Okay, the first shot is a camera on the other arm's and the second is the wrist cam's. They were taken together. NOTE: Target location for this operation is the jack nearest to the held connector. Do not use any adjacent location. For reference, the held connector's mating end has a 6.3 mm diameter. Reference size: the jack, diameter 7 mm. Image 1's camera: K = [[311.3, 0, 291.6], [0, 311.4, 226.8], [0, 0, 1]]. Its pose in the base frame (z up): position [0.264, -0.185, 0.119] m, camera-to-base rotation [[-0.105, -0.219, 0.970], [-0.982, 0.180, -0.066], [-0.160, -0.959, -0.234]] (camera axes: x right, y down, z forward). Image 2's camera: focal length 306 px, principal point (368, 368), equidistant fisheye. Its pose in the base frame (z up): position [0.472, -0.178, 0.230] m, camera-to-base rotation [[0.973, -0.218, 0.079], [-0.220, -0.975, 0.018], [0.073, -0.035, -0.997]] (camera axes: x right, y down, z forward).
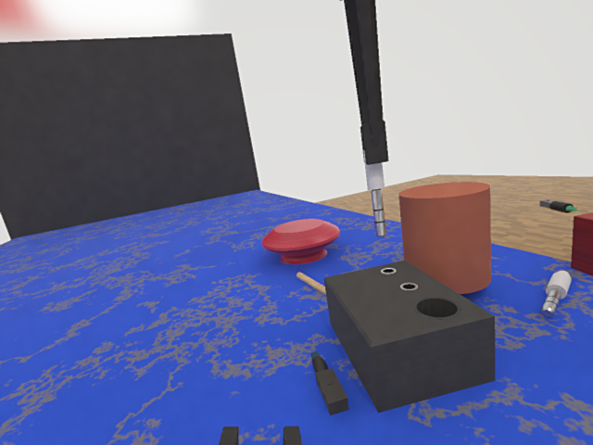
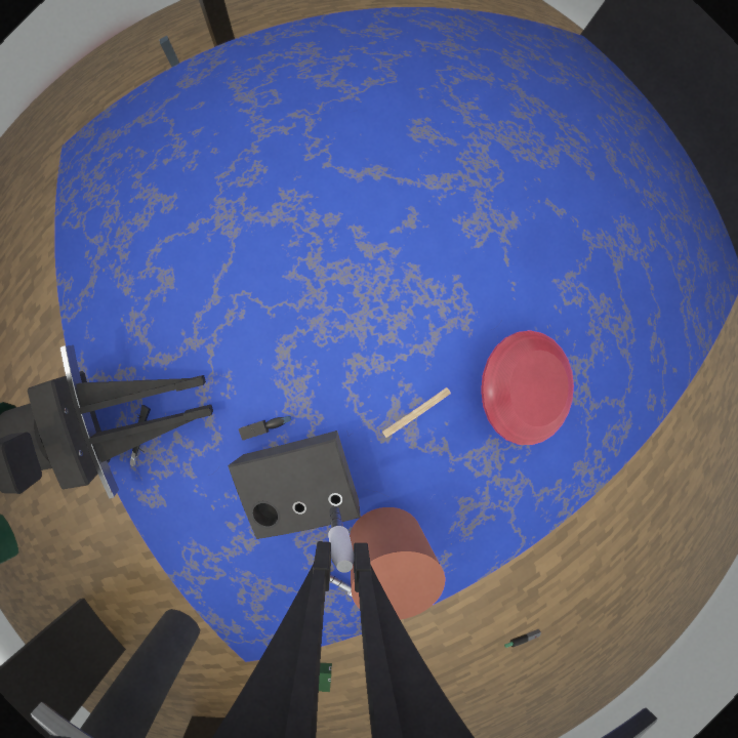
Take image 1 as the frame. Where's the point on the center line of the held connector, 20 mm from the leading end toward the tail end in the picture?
(377, 204)
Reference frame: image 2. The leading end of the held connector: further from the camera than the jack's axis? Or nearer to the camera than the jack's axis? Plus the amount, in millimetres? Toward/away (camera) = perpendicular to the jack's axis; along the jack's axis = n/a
2.4 mm nearer
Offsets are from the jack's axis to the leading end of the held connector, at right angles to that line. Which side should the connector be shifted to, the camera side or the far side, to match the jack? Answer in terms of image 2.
The far side, 2.4 mm.
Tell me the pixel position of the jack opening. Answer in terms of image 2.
(335, 499)
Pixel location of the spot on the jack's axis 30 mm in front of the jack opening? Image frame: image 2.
(334, 518)
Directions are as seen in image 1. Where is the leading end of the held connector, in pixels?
(381, 236)
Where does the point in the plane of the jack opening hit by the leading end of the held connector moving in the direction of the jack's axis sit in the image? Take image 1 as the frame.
(384, 271)
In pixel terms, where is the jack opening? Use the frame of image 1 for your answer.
(388, 270)
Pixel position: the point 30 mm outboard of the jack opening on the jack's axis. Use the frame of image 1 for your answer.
(384, 226)
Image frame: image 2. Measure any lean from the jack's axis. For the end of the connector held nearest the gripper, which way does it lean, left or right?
right
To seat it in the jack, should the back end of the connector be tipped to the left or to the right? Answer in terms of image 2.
left
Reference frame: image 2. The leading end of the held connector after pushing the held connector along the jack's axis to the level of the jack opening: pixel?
(335, 496)
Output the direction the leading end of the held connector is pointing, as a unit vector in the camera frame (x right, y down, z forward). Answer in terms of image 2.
[-0.17, 0.03, 0.98]
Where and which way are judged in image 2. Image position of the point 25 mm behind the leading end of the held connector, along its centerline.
(337, 529)
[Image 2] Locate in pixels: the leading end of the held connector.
(334, 510)
